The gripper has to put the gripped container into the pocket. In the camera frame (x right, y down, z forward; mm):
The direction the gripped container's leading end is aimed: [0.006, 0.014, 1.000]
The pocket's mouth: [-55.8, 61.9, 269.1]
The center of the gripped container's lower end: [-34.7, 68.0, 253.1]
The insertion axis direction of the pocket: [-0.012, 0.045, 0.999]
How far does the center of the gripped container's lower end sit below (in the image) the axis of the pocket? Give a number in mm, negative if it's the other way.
6.8

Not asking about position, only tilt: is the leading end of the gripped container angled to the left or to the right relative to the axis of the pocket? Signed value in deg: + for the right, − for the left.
1

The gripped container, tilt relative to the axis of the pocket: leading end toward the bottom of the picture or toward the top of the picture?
Up

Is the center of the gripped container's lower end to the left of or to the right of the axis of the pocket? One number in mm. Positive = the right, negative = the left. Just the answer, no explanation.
20.9
